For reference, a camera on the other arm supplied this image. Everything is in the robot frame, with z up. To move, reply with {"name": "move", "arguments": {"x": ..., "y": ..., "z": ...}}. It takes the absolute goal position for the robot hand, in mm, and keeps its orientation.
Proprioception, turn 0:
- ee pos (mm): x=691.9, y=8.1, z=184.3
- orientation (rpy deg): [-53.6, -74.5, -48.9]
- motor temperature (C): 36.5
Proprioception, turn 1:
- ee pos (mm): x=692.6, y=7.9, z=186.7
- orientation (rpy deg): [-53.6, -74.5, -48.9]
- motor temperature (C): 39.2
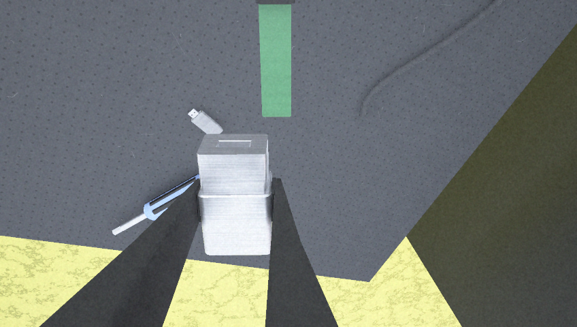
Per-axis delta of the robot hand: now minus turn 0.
x=0.7, y=-0.2, z=2.4

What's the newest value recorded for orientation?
[-53.6, -74.5, -48.9]

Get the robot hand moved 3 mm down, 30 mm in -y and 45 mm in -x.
{"name": "move", "arguments": {"x": 647.6, "y": -22.1, "z": 183.7}}
